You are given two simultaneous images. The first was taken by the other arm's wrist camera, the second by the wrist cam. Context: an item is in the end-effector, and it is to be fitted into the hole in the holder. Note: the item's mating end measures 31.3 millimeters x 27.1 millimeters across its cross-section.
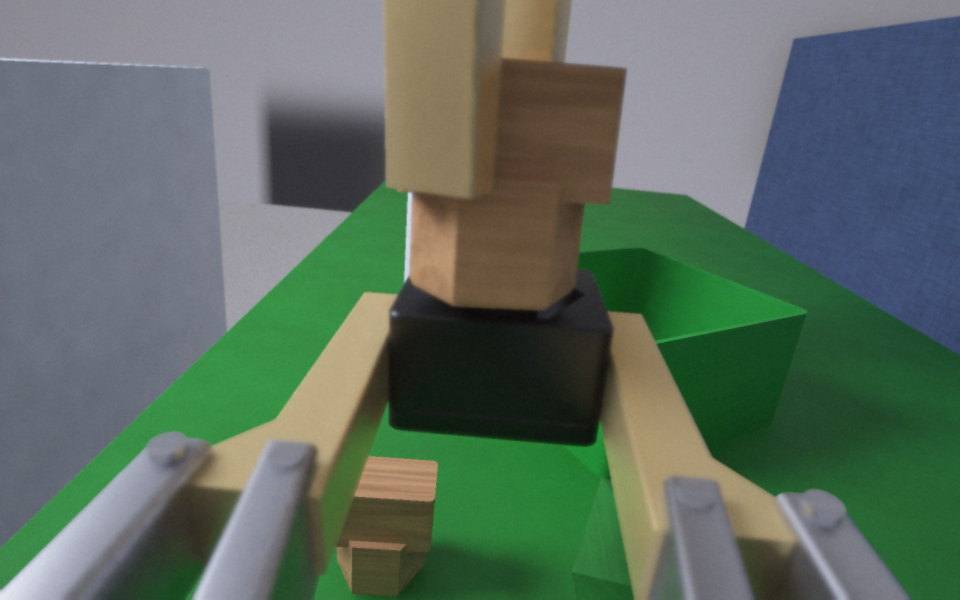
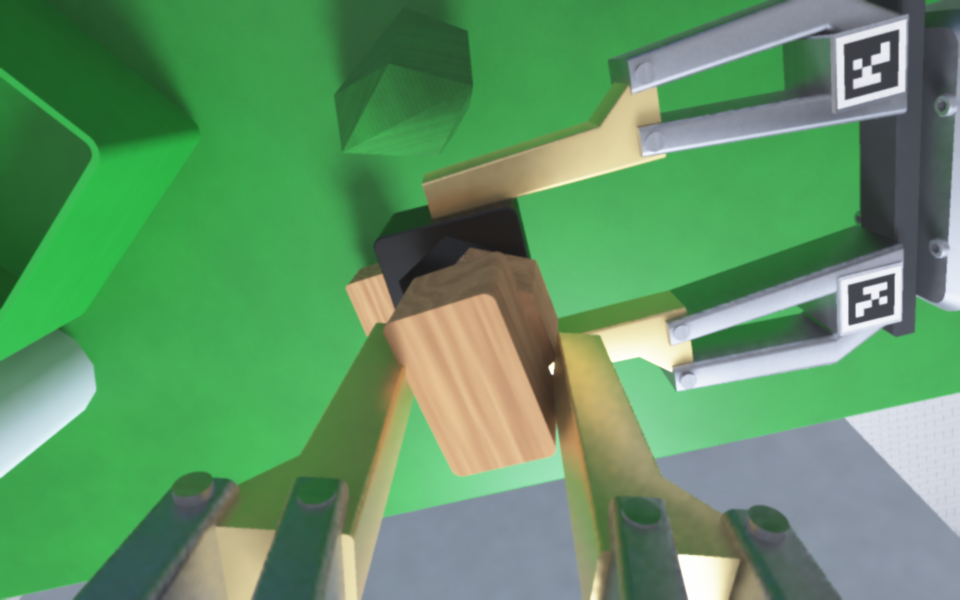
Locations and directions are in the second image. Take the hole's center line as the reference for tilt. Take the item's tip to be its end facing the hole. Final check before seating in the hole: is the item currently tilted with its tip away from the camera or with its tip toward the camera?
It is tilted with its tip 1.8° toward the camera.

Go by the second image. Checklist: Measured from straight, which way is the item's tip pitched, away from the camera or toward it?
The tip is pitched 1.8° toward the camera.

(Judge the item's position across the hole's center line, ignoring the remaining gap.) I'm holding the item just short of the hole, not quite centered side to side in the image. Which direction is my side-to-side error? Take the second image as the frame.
Rightward.

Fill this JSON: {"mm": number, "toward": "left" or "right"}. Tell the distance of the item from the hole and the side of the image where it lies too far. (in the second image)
{"mm": 7.5, "toward": "right"}

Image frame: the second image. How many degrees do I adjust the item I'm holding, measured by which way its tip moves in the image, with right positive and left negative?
-5.1°

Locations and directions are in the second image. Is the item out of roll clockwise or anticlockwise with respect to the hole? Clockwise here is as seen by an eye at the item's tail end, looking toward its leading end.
anticlockwise
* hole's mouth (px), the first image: (503, 288)
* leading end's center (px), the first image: (492, 288)
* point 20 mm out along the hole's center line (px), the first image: (511, 188)
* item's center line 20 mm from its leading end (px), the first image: (500, 180)
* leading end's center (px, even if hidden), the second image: (494, 303)
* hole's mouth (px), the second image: (463, 298)
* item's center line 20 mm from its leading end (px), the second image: (484, 342)
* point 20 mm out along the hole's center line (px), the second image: (458, 335)
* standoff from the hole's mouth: 2.4 mm
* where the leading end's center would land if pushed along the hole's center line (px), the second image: (494, 299)
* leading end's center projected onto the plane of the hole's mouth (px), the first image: (491, 300)
